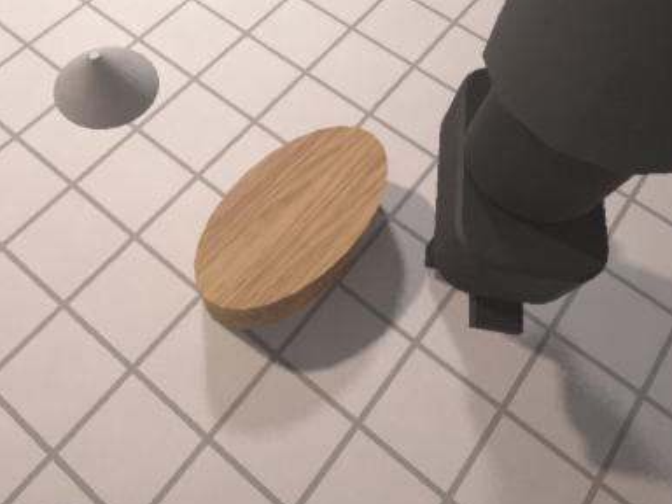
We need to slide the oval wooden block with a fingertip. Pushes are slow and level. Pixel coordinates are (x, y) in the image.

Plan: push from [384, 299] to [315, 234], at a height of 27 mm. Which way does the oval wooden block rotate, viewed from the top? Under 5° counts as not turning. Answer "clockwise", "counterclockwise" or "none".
none
